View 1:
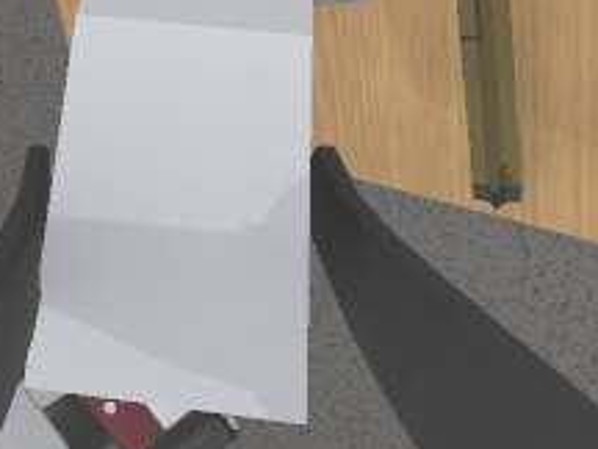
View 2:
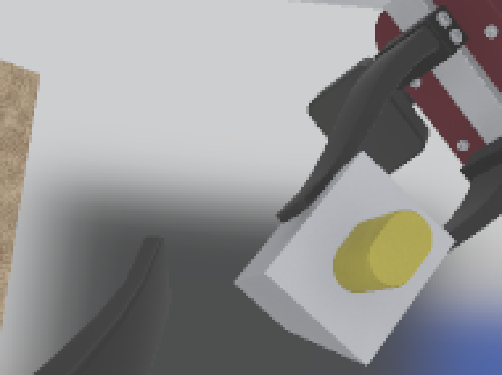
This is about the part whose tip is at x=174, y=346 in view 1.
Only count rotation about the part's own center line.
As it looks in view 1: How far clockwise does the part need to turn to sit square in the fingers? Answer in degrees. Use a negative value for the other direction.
-8
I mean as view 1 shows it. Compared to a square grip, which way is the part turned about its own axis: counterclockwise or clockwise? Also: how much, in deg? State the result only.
clockwise, 8 deg
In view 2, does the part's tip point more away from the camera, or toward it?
toward
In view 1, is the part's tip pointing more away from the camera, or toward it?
away
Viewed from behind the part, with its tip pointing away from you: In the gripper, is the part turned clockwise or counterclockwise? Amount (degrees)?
clockwise, 8 deg
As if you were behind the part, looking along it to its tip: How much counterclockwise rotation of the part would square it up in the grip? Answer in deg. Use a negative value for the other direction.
8
